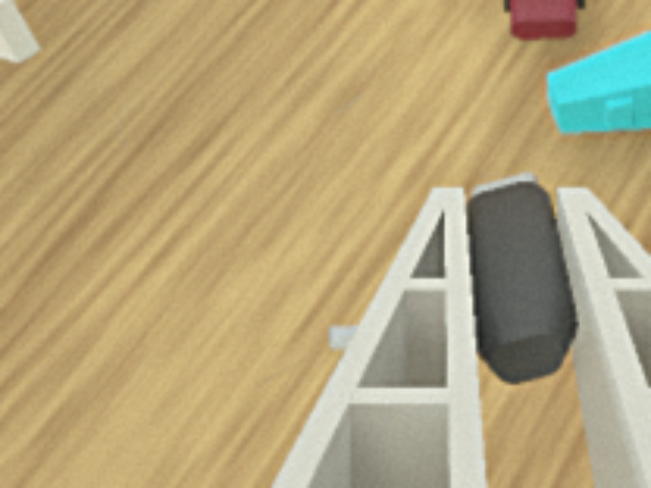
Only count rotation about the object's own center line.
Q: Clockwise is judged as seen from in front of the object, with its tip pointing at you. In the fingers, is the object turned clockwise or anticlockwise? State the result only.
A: clockwise
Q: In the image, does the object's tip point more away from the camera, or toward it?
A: away
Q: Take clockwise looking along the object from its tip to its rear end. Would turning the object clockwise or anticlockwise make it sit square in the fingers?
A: anticlockwise
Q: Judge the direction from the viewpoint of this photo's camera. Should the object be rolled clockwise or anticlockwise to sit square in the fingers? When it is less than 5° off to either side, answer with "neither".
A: clockwise
